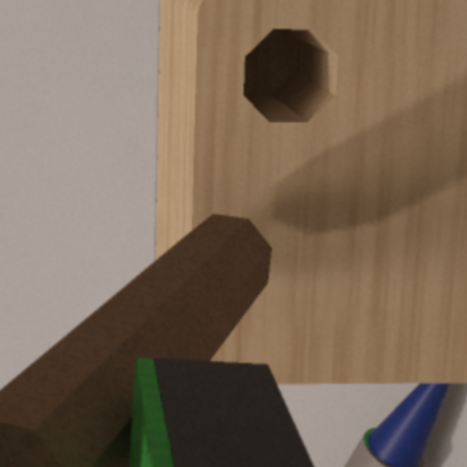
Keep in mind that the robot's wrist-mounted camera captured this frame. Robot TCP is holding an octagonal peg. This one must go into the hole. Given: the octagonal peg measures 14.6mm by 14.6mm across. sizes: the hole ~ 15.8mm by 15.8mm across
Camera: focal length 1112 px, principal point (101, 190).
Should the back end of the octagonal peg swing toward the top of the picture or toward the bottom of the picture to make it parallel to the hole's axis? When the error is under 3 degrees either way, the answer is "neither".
neither
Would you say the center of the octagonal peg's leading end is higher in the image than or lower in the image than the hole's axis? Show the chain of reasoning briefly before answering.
Tip at (226, 258), hole at (290, 76)
Gap along the axis ≈ 9.3 mm
Pushed straight in, it lands at (219, 243)
Its miss has a component of 166.5 px toward the bottom of the picture
Scale that way ≈ 5.71 px/mm
Offset = 166.5 / 5.71 = 29.2 mm
Final answer: lower
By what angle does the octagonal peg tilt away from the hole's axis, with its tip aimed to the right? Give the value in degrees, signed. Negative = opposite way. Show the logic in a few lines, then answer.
Tip at (226, 258)
50 mm back along its center line: (136, 353)
If it were straight, that would be at (286, 375)
The difference has a component of 147.0 px to the left
At about 8.05 px/mm, that's 147.0 / 8.05 = 18.3 mm
Its back end leans asin(18.3 / 50) = 21° that way, so its tip points to the right
Final answer: 21
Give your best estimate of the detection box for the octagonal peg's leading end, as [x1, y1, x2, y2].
[183, 214, 271, 302]
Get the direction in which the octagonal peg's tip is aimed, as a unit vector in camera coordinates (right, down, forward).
[0.33, -0.18, 0.93]
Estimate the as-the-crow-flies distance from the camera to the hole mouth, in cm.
19.2 cm
